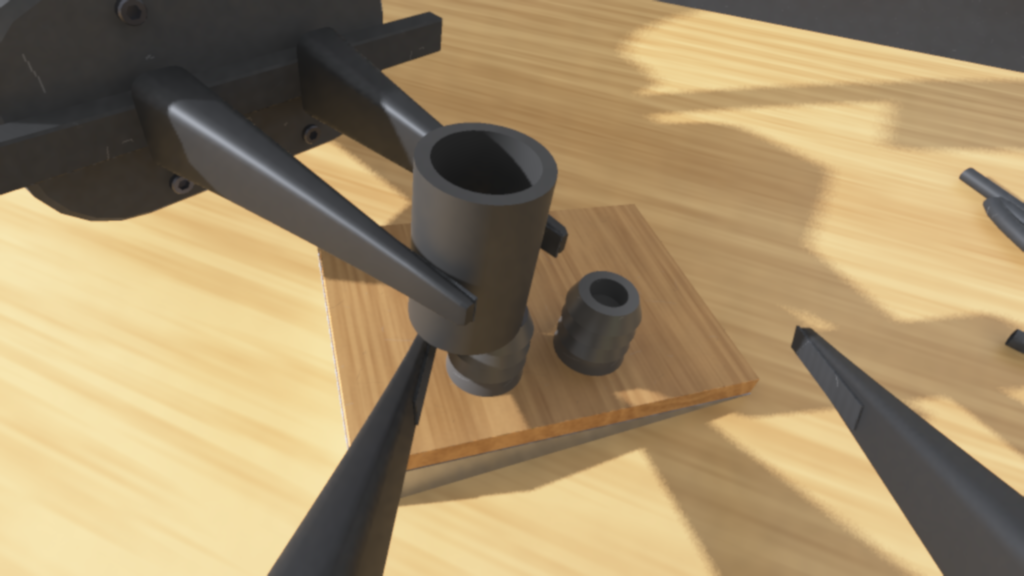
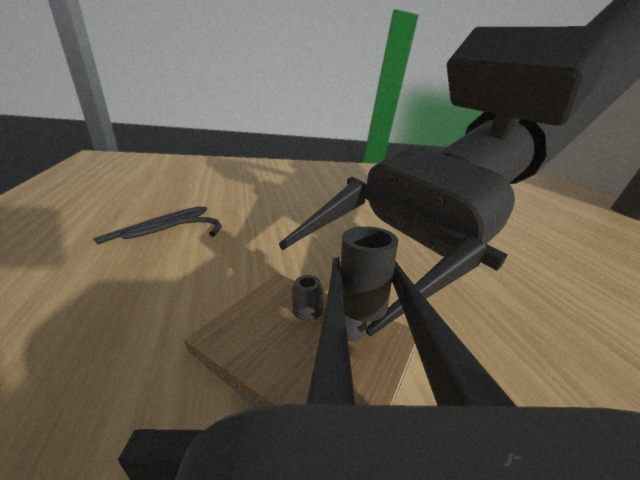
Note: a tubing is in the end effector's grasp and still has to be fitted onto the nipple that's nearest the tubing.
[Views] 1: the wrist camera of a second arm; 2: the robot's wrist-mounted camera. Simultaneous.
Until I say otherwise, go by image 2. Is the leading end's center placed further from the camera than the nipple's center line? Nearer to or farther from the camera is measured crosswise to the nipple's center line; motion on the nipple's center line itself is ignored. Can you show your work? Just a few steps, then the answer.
Image 2: leading end at (362, 304), nipple at (351, 299)
Image 1: leading end at (466, 310), nipple at (495, 308)
Let g be the gap along the axis, d the offset away from image 2's camera, and s the offset to the right in image 2
s ≈ 5.3 mm
In image 2 it looks -1.6 mm out along the axis: 0.77 g + 0.63 d - 0.02 s = -1.6
In image 1 it looks -1.5 mm out along the axis: 0.69 g - 0.5 d - 0.53 s = -1.5
Solving: g = 0.1 mm, d = -2.5 mm
Answer: no

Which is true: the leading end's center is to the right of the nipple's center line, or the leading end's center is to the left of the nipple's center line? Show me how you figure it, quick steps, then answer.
Leading end at (362, 304), nipple at (351, 299)
Gap along the axis ≈ 0.1 mm
Pushed straight on, it lands at (362, 304)
Its miss has a component of 11.6 px to the right
Scale that way ≈ 2.18 px/mm
Offset = 11.6 / 2.18 = 5.3 mm
Answer: right

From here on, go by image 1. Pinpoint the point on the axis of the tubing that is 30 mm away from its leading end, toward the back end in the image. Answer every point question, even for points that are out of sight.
(483, 184)

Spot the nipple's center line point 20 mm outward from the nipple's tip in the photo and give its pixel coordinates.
(510, 231)

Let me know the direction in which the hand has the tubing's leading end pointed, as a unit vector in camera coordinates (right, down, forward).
[-0.16, 0.70, 0.70]

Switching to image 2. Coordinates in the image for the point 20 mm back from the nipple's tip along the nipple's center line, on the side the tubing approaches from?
(354, 263)

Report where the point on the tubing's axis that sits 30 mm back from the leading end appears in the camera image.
(368, 247)

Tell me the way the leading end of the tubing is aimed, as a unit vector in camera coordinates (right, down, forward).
[-0.01, 0.89, 0.45]

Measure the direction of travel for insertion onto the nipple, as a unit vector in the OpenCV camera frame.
[-0.01, 0.89, 0.45]

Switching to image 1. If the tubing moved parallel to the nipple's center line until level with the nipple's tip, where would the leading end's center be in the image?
(466, 311)

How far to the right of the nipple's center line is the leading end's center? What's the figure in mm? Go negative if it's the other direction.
-5.6
